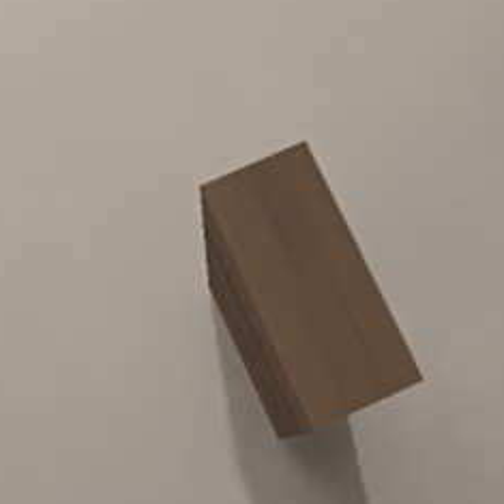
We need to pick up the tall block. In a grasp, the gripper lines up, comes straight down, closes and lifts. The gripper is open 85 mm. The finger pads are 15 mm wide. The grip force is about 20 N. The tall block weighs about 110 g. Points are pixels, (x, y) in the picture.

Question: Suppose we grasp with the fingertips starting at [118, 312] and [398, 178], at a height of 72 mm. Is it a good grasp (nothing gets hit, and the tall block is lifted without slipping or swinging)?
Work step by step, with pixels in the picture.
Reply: Way in: clear.
The fingers overlap it by 44 mm from their tips.
Width at the pads: 26 mm
Once gripped, the pads press on it head-on.
Weight: about 110 g
Center of mass: [289, 321], 21 mm horizontally from the middle of where it's gripped
The pads can hold that.
Answer: Yes.
